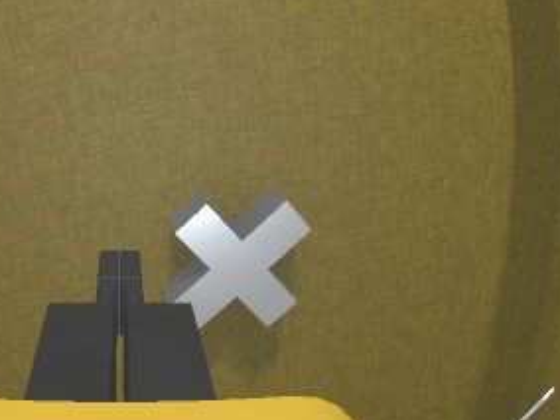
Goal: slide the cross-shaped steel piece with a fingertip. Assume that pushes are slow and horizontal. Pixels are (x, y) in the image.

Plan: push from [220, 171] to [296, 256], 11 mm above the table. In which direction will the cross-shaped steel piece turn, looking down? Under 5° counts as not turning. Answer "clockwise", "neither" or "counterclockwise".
clockwise
